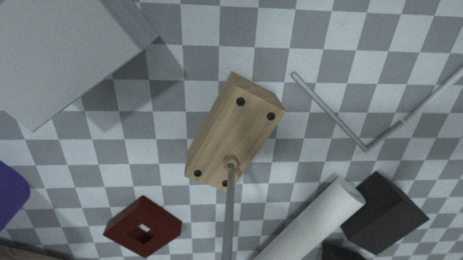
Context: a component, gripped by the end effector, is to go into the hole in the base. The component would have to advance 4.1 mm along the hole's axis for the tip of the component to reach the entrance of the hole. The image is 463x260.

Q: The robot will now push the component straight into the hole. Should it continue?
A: Not yet. Tilt the component's tail end 7 degrees to the right and 3 degrees further from the camera, pivoting on its tip. Then slide it straight in.
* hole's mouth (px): (230, 166)
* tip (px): (231, 170)
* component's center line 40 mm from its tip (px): (227, 240)
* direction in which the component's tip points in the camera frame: [0.04, -0.46, 0.89]
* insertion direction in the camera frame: [-0.08, -0.49, 0.87]
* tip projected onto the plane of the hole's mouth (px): (231, 165)
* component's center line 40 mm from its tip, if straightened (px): (241, 243)
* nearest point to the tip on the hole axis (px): (231, 171)
